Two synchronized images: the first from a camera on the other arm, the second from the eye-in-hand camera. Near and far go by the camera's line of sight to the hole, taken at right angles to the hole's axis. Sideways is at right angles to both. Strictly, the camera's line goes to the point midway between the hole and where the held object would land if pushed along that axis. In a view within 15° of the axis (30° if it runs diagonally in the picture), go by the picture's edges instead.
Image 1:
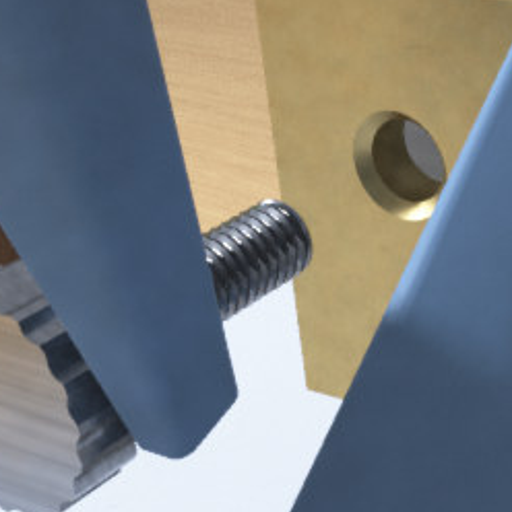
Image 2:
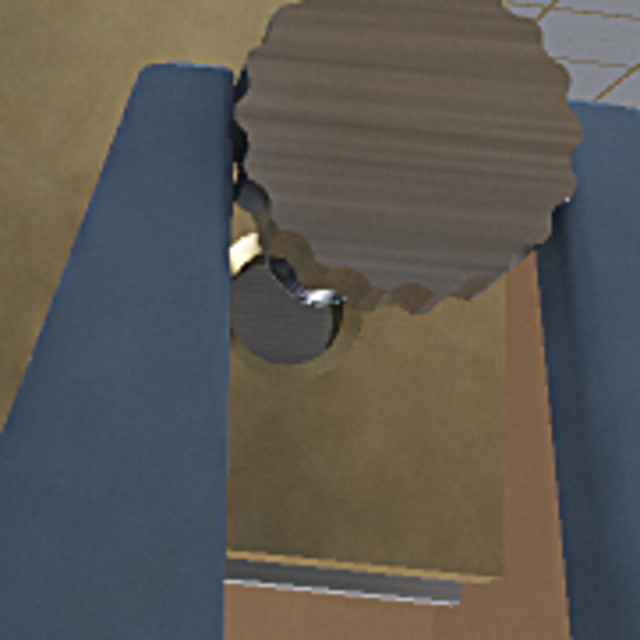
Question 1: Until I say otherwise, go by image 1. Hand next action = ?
It's lined up and straight, so slide it straight in.
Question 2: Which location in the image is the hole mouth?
(399, 165)
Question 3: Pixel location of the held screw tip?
(282, 236)
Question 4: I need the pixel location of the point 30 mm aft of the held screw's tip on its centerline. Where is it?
(25, 389)
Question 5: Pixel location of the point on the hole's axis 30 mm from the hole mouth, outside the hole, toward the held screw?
(194, 286)
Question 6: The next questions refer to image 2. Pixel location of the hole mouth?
(287, 302)
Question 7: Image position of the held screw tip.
(318, 252)
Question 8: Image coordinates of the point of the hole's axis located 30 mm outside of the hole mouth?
(349, 214)
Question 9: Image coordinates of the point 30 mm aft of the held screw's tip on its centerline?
(398, 136)
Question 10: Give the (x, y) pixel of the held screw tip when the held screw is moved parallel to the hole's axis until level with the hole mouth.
(283, 302)
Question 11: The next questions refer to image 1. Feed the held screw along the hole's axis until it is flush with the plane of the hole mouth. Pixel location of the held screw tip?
(401, 166)
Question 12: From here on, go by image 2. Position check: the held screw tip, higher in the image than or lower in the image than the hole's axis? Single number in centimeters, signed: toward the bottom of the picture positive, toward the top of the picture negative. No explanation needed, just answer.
0.00
